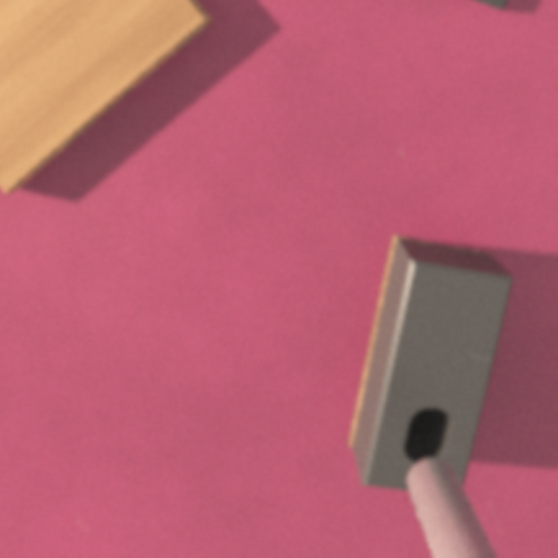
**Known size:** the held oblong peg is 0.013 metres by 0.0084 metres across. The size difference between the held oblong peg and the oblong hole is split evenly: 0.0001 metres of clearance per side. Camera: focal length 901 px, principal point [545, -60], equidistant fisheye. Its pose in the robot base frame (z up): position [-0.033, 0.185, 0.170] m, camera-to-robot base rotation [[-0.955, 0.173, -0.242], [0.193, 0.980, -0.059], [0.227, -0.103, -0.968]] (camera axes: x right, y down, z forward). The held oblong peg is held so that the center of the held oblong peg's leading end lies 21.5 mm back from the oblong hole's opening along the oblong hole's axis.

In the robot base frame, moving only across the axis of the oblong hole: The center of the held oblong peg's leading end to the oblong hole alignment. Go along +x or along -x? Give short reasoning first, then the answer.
Move right ≈ 2.5 mm, along [-0.99, -0.10, -0.06]
Move farther from the camera ≈ 1.2 mm, along [-0.10, 0.99, -0.04]
x: 2.5 × -0.99 + 1.2 × -0.1 = -2.6 mm
=> -x
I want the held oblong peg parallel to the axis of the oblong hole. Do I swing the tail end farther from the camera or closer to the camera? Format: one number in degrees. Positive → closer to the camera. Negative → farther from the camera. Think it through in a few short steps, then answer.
If it were straight, the held oblong peg would be seen about 31° from end-on
It's seen about 30° from end-on
Its tail end leans 31 - 30 = 1° closer to the camera, so its leading end points farther from the camera
=> -1
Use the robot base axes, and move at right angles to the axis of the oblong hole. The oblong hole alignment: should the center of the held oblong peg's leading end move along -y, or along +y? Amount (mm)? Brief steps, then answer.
Move right ≈ 2.5 mm, along [-0.99, -0.10, -0.06]
Move farther from the camera ≈ 1.2 mm, along [-0.10, 0.99, -0.04]
y: 2.5 × -0.1 + 1.2 × 0.99 = 0.9 mm
=> +y, 0.9 mm
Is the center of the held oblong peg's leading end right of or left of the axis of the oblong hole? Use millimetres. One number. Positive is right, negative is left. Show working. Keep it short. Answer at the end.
Leading end at [434, 487], oblong hole at [427, 436]
Gap along the axis ≈ 21.5 mm
Pushed straight in, it lands at [413, 435]
Its miss has a component of 12.6 px left
Scale that way ≈ 5.13 px/mm
Offset = 12.6 / 5.13 = 2.5 mm
=> -2.5
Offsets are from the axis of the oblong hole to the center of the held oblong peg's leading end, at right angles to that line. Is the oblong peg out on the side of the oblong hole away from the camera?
No
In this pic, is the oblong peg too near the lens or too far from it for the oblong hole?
Too near
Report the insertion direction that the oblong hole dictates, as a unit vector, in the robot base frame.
[0.07, -0.03, -1.00]
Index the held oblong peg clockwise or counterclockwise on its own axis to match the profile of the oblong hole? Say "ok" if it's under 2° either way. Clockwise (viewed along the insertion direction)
clockwise
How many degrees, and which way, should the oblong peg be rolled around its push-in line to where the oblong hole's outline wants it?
26° clockwise.
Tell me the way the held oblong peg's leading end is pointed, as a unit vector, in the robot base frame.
[0.07, -0.01, -1.00]
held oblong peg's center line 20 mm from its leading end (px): [459, 545]
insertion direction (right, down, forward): [-0.29, 0.08, 0.95]
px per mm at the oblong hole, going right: 5.1
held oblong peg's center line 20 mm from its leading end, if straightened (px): [459, 547]
